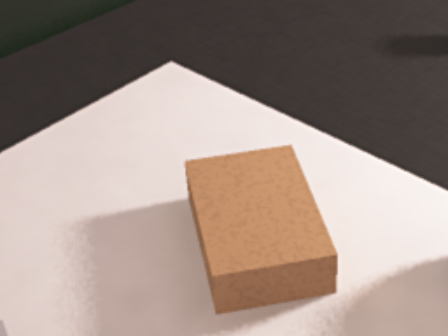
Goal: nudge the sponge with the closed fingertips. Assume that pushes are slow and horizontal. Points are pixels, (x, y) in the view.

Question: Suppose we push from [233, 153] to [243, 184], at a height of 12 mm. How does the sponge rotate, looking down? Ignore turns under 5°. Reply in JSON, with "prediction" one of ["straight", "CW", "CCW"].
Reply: {"prediction": "straight"}
